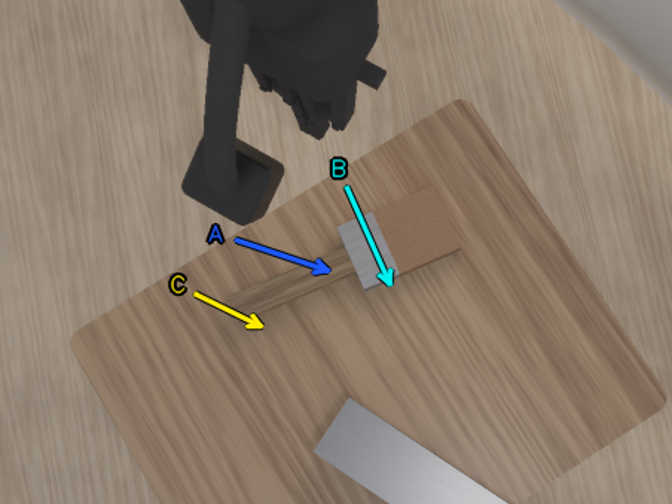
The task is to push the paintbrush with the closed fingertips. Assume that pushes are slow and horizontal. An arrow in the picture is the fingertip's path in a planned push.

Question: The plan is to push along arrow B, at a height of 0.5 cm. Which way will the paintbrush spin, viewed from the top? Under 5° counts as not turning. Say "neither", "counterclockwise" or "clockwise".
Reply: clockwise
